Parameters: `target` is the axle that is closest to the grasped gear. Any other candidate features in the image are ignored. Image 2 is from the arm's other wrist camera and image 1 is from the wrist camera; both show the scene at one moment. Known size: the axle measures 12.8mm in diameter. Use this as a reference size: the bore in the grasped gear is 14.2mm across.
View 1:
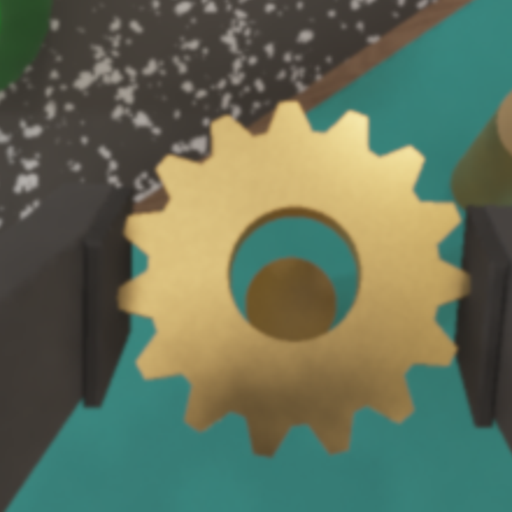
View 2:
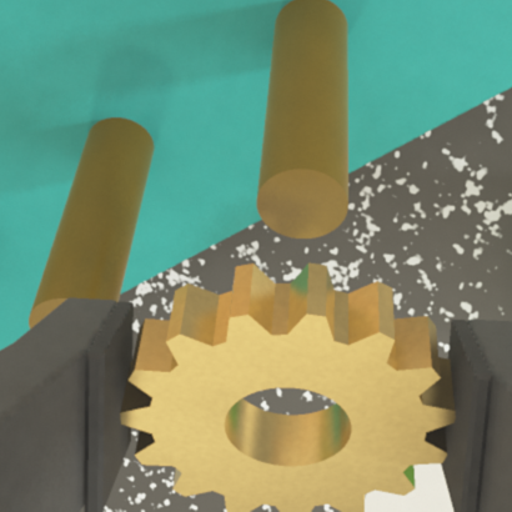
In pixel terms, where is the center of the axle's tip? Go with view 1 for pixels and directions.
[290, 303]
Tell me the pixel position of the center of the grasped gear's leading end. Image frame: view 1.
[294, 279]
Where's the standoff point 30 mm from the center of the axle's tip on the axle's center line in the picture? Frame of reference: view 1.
[291, 282]
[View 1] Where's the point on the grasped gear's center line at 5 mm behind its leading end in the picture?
[294, 275]
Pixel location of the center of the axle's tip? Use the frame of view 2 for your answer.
[302, 204]
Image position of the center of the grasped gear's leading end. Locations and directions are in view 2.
[290, 377]
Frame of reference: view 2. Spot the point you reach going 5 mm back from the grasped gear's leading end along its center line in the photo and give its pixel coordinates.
[288, 411]
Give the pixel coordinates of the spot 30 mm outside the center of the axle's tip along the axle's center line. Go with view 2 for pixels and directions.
[293, 370]
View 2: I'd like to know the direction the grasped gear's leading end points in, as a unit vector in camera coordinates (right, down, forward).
[0.02, -0.65, 0.76]
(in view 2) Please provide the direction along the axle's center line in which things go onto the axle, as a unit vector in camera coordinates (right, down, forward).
[0.02, -0.65, 0.76]
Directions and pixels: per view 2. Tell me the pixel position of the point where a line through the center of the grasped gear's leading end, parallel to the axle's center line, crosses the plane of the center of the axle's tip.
[299, 205]
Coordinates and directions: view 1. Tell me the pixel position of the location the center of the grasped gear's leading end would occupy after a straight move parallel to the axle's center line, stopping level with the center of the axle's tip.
[293, 302]
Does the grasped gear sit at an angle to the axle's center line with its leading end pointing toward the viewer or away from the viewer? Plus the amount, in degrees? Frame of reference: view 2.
0°
